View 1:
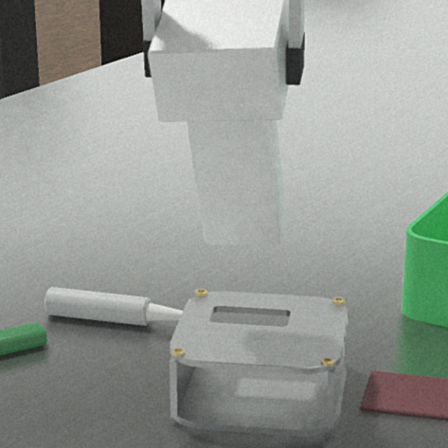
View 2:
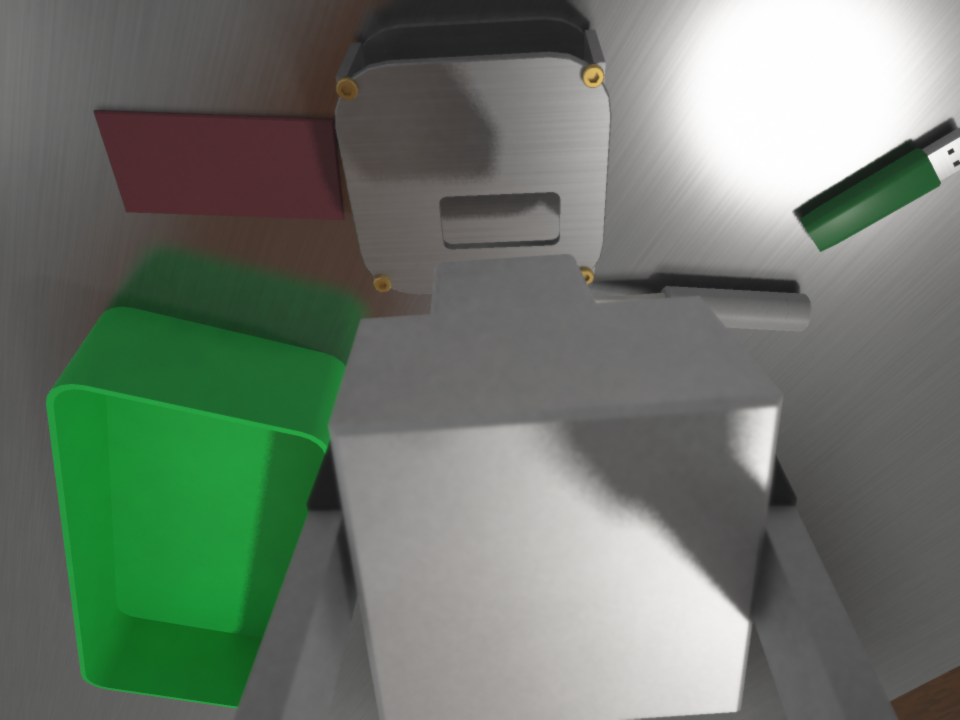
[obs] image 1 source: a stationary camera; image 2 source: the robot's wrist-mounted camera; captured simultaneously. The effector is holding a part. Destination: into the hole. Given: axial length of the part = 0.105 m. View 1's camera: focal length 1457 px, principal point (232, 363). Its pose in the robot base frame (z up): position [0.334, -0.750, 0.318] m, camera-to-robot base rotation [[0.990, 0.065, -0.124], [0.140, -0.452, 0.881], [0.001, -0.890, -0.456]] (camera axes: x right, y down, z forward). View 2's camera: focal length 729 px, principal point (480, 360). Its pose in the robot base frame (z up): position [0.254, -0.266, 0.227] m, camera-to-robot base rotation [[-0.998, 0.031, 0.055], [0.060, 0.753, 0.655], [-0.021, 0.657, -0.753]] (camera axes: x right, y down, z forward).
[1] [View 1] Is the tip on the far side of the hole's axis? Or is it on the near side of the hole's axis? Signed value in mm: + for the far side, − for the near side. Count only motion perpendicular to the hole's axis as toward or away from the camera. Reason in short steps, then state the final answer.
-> View 1: tip at (245, 232), hole at (250, 316)
View 2: tip at (506, 291), hole at (500, 221)
Let g be the gap along the axis, d the offset away from view 1's camera, and s the offset to the right in view 1
s ≈ -2.3 mm
In view 1 it looks 36.7 mm out along the axis: 0.9 g + 0.43 d = 36.7
In view 2 it looks 17.4 mm out along the axis: 0.51 g + 0.85 d + 0.15 s = 17.4
Solving: g = 43.2 mm, d = -5.0 mm
Answer: -5.0

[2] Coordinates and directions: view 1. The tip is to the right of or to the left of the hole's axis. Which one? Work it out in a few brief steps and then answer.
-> Tip at (245, 232), hole at (250, 316)
Gap along the axis ≈ 42.8 mm
Pushed straight in, it lands at (245, 320)
Its miss has a component of 5.0 px left
Scale that way ≈ 2.2 px/mm
Offset = 5.0 / 2.2 = 2.3 mm
Answer: Left

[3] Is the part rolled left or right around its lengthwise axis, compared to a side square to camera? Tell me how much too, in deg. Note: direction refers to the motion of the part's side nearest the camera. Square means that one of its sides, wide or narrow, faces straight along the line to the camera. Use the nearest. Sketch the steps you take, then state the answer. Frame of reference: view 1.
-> Across its tip, its midline runs from (206, 232) to (285, 232)
Square to the camera, that would run from (205, 237) to (285, 227)
So it's rolled about 11° left
Answer: Left, 11°

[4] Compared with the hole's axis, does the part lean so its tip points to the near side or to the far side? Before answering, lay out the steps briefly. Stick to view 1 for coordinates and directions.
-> If it were straight, the part would be seen about 68° from end-on
It's seen about 53° from end-on
Its back end leans 68 - 53 = 15° to the near side, so its tip points to the far side
Answer: Far side

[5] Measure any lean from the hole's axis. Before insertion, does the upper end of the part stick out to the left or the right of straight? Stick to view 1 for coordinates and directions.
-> left

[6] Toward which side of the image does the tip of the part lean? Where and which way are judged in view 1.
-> Right
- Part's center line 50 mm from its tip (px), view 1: (234, 136)
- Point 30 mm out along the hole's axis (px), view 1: (250, 255)
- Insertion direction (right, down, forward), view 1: [0.00, 0.89, 0.46]
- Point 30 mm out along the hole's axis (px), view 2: (500, 278)
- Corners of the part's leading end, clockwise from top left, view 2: (433, 262), (575, 253), (576, 319), (439, 328)
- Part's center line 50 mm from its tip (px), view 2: (522, 382)
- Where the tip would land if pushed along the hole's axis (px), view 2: (505, 207)

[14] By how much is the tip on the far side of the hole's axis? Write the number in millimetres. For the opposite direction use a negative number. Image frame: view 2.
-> -4.9
